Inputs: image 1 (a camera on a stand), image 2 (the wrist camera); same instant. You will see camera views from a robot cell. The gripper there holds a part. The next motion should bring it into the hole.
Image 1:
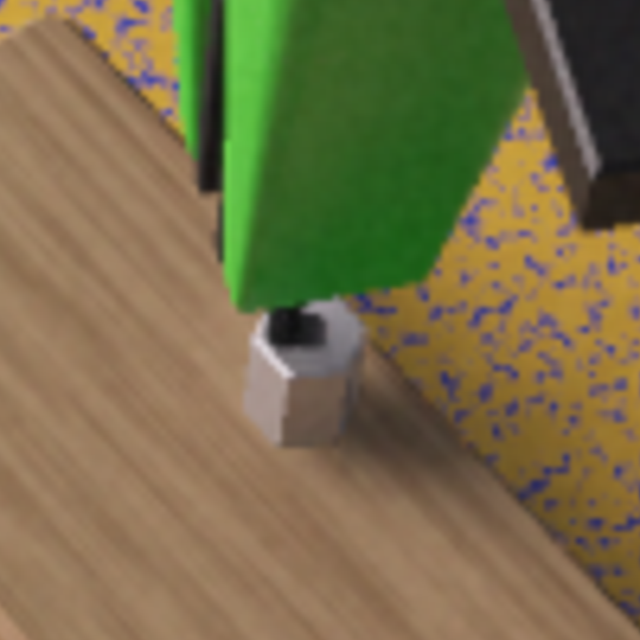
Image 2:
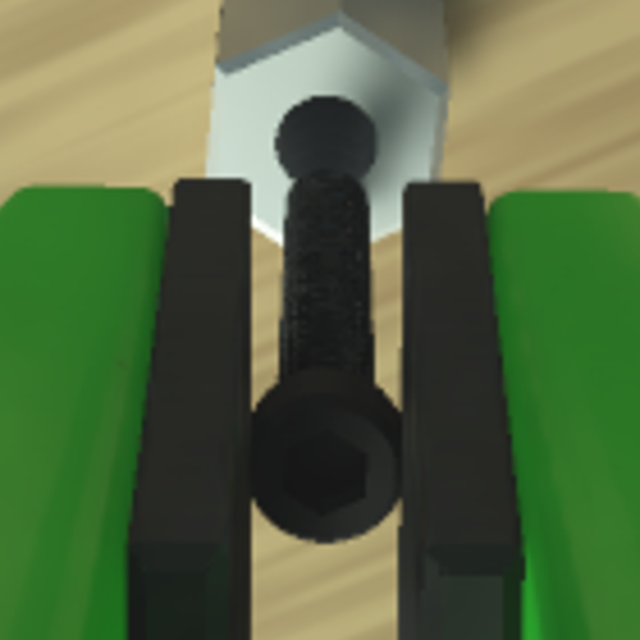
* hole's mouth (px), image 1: (310, 331)
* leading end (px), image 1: (282, 335)
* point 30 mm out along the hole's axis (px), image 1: (343, 96)
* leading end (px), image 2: (327, 206)
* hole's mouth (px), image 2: (326, 144)
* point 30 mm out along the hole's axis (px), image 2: (323, 550)
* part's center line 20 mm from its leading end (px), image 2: (325, 462)
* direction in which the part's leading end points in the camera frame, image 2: [0.02, -0.23, 0.97]
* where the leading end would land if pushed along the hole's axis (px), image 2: (327, 205)
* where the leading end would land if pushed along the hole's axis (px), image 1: (282, 336)
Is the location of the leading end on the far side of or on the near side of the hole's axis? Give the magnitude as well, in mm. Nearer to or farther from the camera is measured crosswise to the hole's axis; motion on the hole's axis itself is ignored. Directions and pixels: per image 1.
near side, 0.8 mm
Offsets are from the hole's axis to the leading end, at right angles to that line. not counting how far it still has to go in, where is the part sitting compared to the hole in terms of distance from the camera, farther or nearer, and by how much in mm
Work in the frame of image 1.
nearer, 0.8 mm
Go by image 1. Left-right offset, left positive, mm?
2.1 mm
